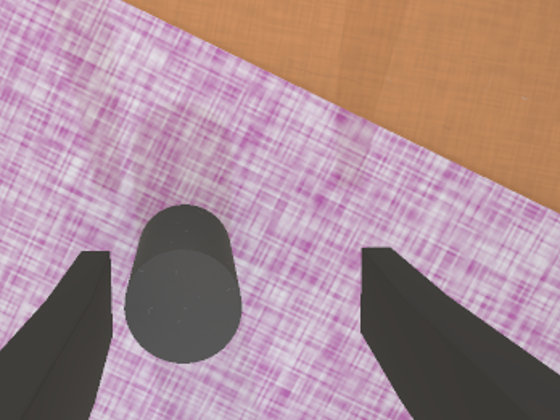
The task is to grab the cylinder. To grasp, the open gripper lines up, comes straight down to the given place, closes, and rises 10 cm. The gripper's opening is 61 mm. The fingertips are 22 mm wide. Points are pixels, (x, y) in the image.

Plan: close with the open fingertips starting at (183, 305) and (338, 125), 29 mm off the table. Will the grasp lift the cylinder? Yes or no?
No
